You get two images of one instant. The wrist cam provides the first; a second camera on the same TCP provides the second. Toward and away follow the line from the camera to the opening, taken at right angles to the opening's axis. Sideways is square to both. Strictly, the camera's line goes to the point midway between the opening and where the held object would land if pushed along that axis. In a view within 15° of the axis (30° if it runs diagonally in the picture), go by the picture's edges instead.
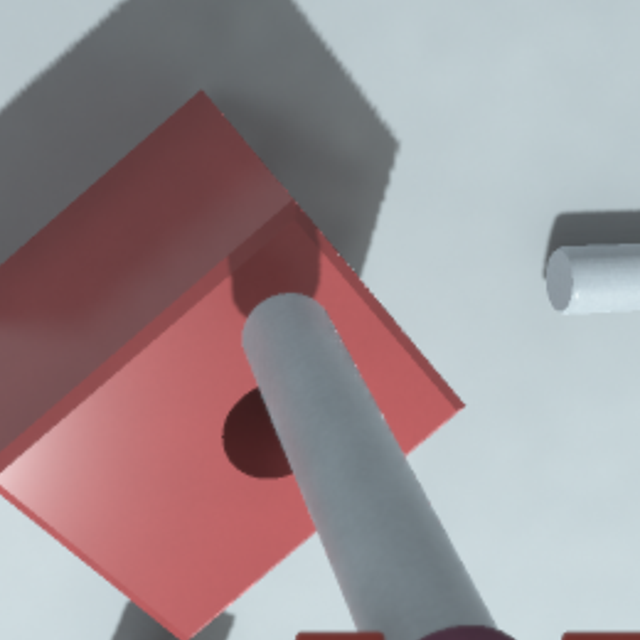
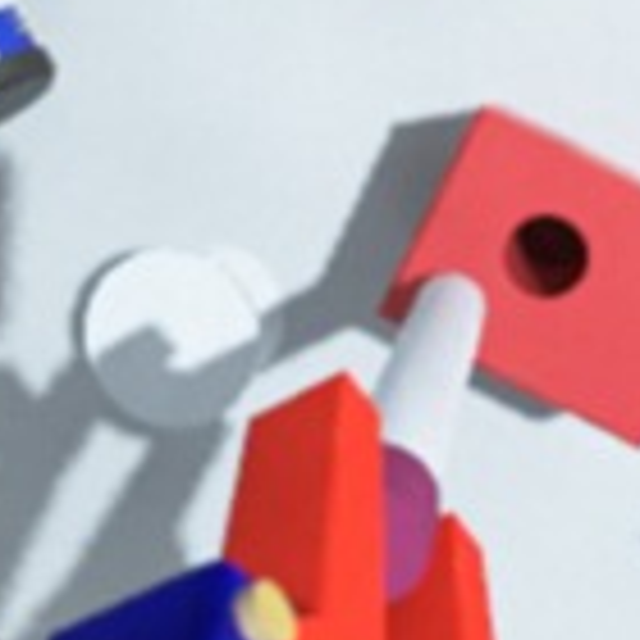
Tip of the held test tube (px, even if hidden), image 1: (286, 333)
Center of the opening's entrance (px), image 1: (276, 431)
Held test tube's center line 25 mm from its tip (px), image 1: (327, 419)
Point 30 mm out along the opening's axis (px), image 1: (344, 544)
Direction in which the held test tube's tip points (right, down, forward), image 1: [-0.29, -0.52, 0.80]
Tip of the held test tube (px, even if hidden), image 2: (450, 306)
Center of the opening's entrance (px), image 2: (546, 256)
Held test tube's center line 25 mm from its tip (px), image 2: (434, 350)
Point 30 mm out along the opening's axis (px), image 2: (538, 281)
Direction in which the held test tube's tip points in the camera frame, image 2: [0.17, -0.34, 0.93]
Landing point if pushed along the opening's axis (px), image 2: (455, 299)
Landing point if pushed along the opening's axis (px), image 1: (271, 312)
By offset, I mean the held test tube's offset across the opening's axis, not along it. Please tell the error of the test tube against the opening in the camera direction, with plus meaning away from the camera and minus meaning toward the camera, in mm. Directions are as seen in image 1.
-16 mm
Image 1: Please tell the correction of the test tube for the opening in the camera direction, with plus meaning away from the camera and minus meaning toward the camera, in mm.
+16 mm
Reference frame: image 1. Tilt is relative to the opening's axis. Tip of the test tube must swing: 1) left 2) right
1
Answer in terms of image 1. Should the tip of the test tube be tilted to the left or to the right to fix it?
The tip should be tilted to the left.
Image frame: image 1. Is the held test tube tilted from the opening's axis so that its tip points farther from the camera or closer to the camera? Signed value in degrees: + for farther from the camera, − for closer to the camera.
+4
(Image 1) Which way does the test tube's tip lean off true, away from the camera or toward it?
Away
